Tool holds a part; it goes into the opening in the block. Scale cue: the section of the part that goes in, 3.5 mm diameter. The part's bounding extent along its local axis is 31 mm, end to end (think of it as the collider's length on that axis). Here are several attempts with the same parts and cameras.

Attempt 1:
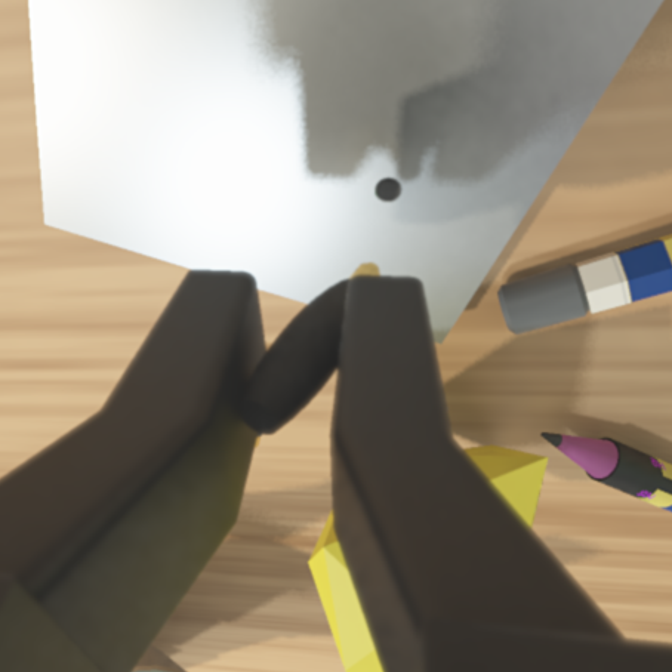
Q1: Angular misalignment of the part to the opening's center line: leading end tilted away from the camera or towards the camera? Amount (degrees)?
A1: Away, 3.1 degrees
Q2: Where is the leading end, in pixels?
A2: (372,269)

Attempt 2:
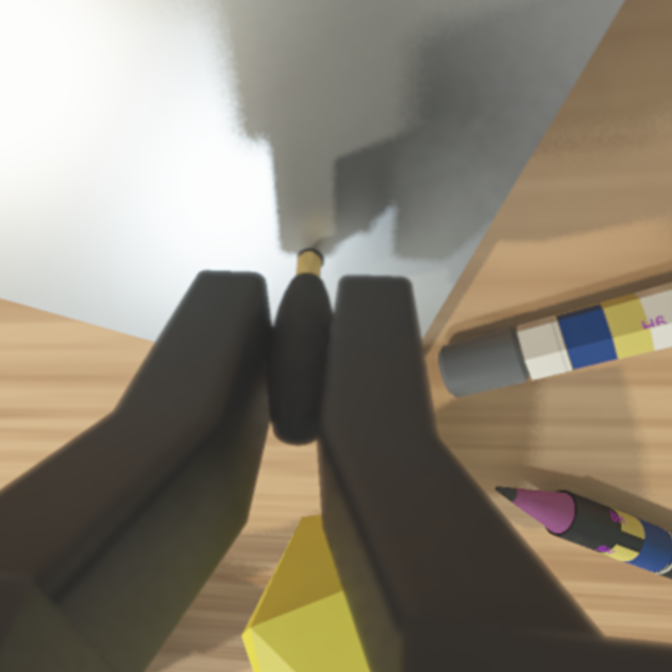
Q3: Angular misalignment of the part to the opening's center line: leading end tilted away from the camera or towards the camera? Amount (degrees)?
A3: Away, 1.3 degrees
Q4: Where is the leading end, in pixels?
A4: (309,257)

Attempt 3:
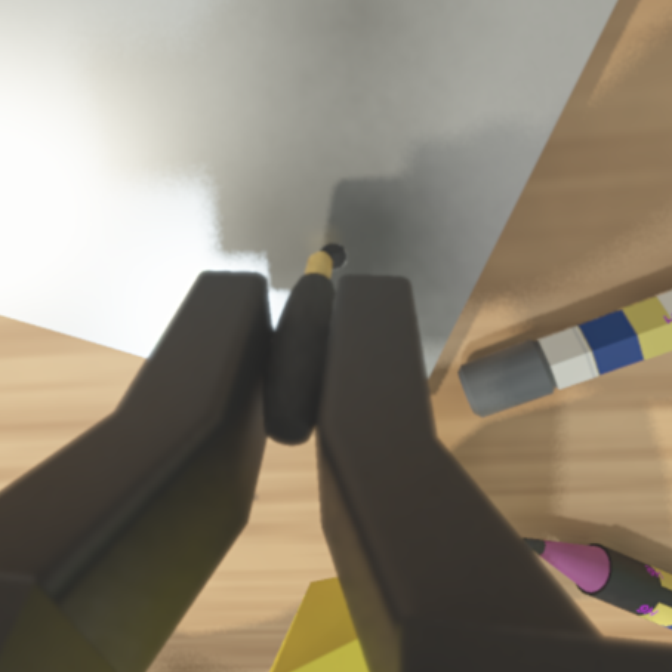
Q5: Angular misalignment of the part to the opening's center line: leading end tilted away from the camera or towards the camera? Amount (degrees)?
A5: Towards, 14.4 degrees
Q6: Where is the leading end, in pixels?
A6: (321,257)

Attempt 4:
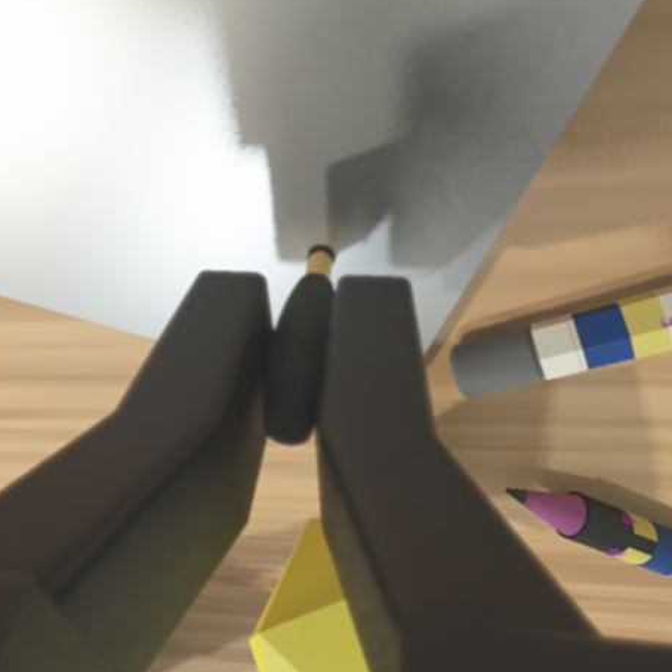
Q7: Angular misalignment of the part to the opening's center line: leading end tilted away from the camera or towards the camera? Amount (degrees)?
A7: 0.0 degrees
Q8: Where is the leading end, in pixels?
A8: (321,257)

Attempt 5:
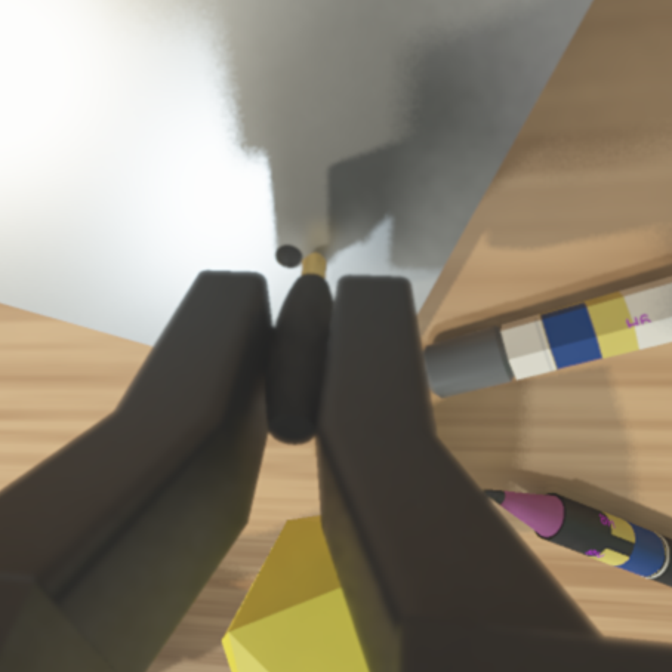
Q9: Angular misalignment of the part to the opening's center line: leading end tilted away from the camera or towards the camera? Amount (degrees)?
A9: Away, 0.9 degrees
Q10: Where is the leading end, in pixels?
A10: (315,259)

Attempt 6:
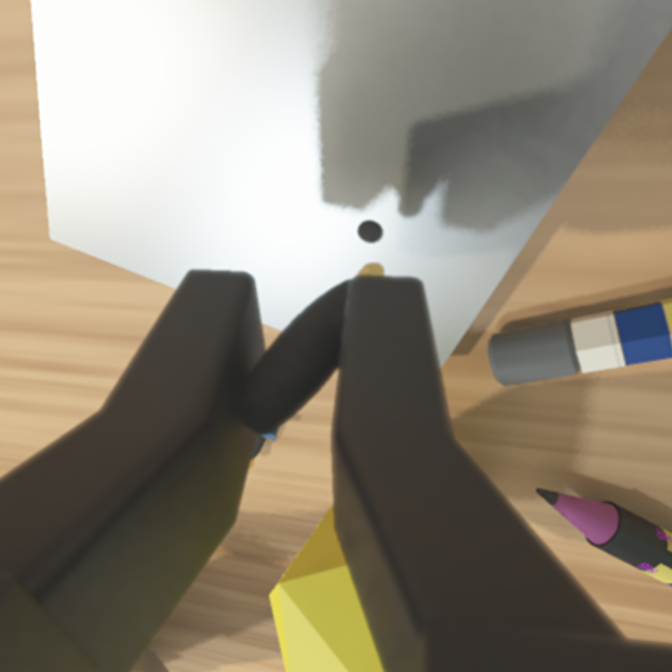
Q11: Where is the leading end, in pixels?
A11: (377,268)

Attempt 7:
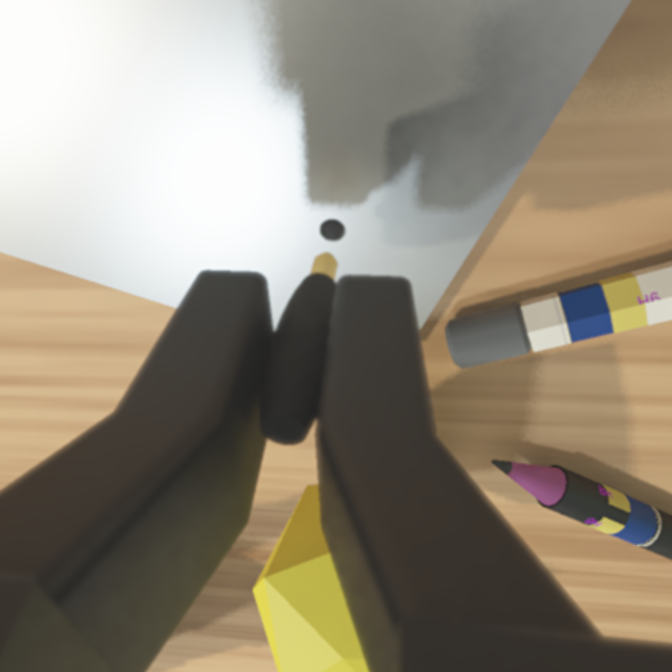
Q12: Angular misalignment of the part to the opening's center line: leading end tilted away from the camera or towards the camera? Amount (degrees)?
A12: Towards, 0.3 degrees
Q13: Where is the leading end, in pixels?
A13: (326,258)

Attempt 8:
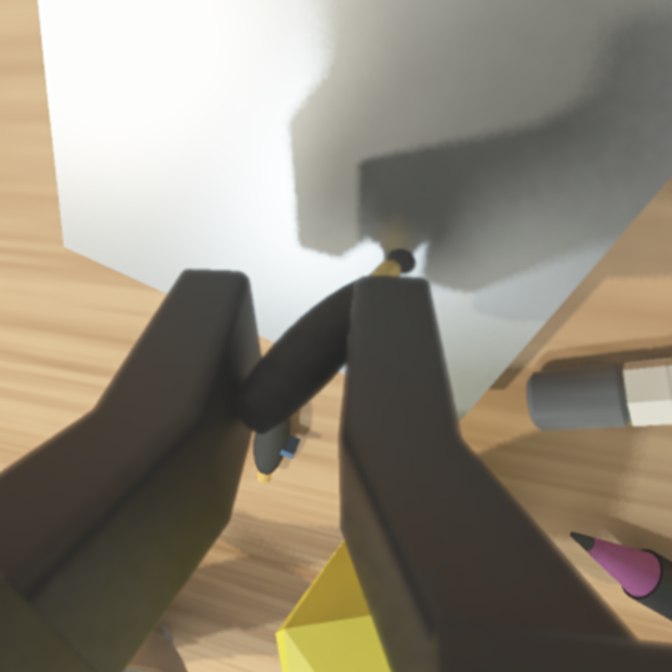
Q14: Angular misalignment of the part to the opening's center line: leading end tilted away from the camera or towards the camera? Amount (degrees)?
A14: Towards, 4.5 degrees
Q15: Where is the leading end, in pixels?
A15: (393,267)
